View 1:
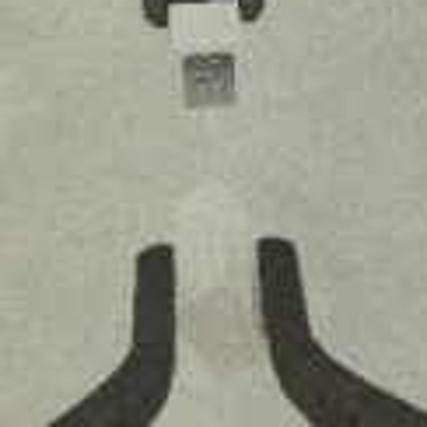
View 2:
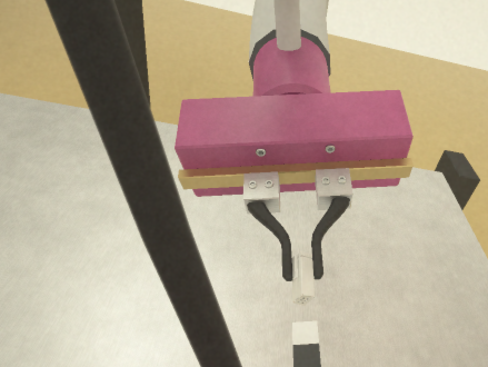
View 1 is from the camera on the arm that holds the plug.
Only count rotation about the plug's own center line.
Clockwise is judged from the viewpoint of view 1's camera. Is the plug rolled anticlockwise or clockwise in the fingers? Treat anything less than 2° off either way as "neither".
anticlockwise

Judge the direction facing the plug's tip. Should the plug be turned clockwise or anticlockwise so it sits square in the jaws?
anticlockwise

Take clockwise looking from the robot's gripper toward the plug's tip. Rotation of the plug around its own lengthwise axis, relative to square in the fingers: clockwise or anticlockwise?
anticlockwise

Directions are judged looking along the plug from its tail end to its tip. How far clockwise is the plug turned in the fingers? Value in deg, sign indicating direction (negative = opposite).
-31
